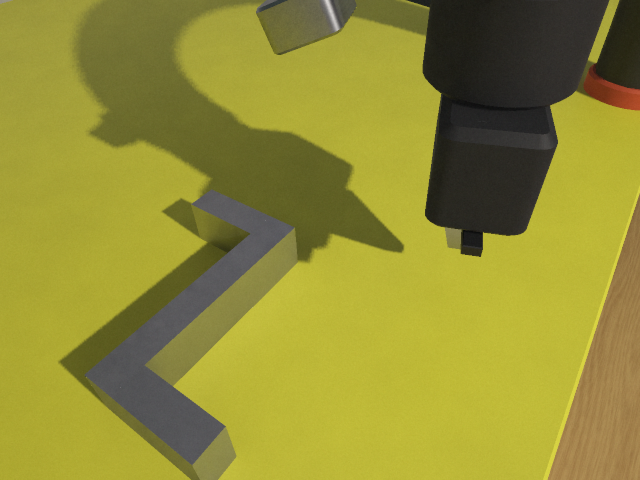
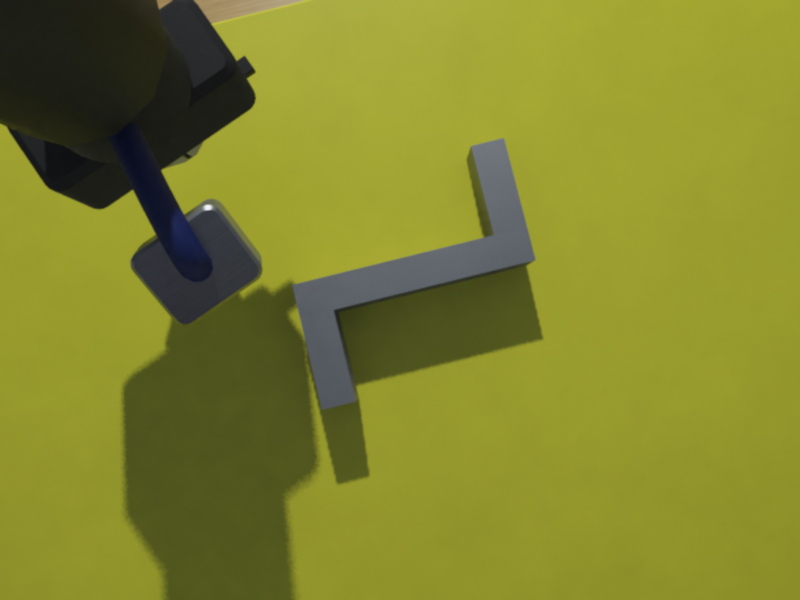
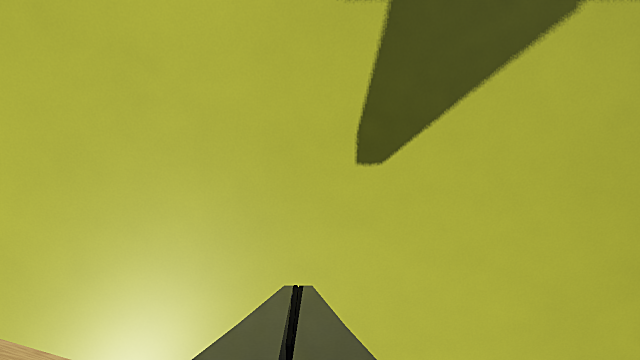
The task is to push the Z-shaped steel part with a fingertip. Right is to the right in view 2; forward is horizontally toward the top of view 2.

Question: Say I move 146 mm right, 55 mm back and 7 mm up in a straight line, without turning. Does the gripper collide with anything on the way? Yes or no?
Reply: No
